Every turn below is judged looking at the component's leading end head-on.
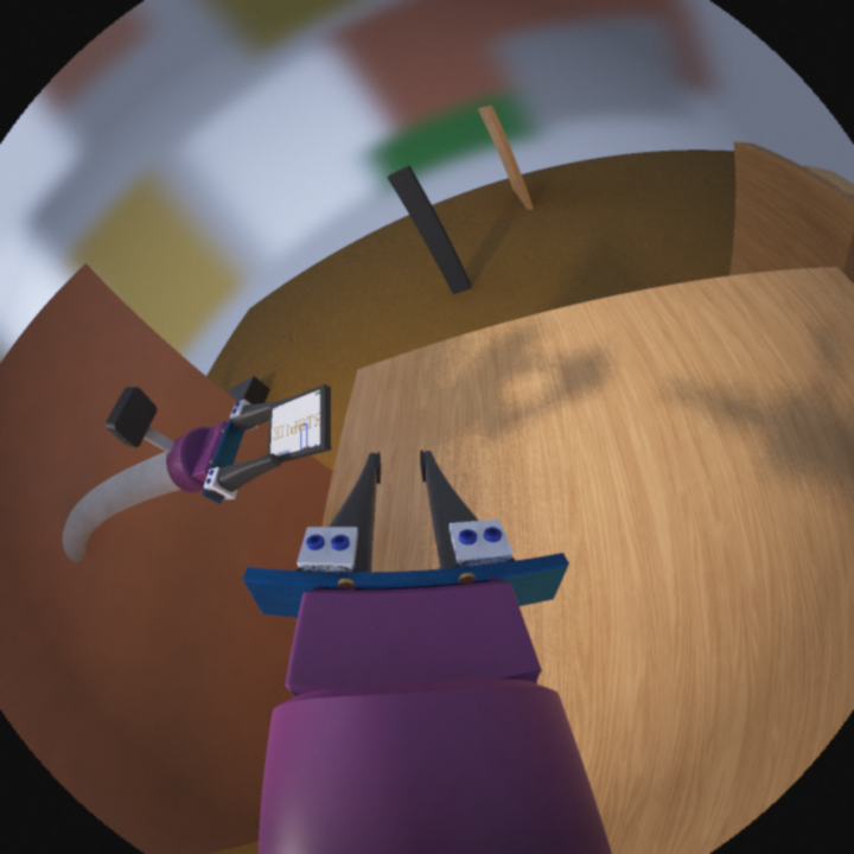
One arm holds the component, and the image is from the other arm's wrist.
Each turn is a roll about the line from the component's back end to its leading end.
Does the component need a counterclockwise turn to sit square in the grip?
no
